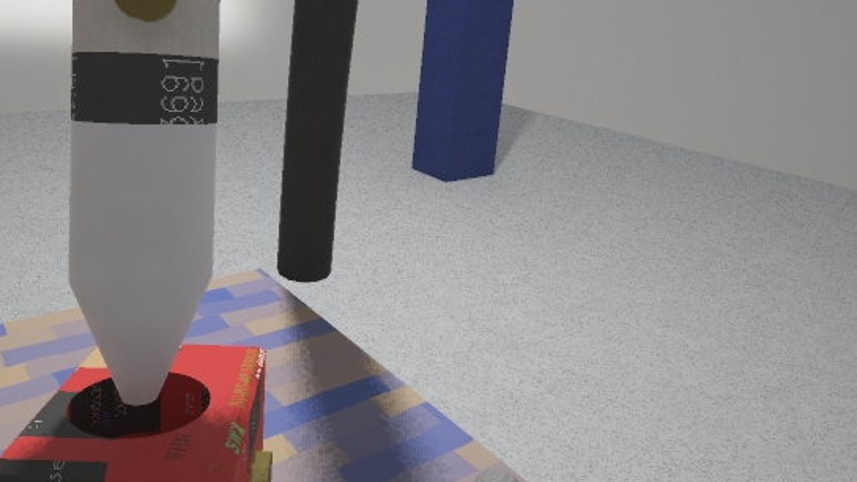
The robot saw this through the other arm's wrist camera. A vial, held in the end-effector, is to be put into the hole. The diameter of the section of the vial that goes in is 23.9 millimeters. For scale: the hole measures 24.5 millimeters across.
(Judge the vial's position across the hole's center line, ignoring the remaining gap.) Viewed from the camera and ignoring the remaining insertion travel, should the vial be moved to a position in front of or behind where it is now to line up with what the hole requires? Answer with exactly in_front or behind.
behind

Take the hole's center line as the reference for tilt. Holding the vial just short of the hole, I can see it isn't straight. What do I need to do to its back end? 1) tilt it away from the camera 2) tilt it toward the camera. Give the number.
2

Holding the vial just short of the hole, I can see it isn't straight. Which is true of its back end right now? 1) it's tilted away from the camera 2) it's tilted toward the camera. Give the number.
1

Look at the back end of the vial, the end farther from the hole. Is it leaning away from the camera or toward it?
Away
